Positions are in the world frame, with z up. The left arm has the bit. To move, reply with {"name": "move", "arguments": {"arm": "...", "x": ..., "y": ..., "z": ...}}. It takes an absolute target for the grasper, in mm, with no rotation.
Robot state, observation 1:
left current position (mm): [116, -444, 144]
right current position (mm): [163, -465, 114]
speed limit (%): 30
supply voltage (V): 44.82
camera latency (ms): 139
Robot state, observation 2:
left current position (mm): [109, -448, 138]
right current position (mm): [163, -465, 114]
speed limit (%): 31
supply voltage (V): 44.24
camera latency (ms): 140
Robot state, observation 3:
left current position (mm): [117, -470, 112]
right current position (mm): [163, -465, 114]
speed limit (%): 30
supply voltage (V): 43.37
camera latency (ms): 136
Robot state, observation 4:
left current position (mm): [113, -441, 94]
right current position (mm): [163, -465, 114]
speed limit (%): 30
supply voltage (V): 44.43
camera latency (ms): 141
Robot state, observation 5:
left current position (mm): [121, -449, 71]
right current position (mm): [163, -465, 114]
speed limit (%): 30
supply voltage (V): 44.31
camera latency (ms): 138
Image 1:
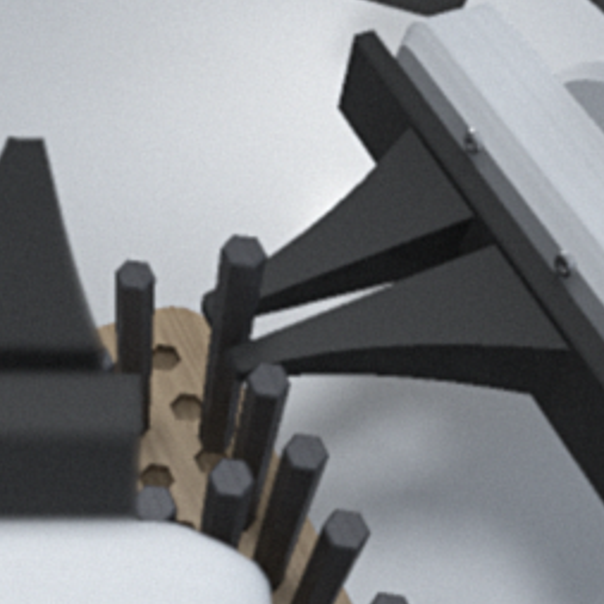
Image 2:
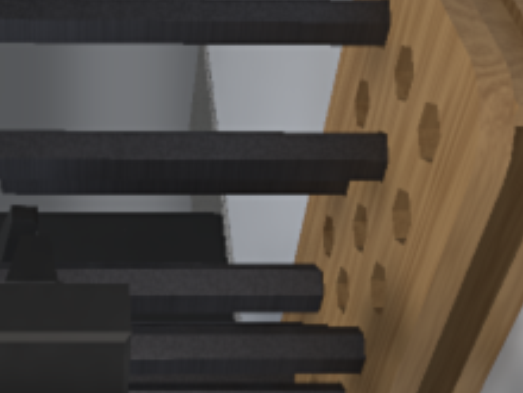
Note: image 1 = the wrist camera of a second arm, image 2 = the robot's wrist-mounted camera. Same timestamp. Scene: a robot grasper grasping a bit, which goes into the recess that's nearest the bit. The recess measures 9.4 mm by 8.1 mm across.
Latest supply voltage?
44.31 V
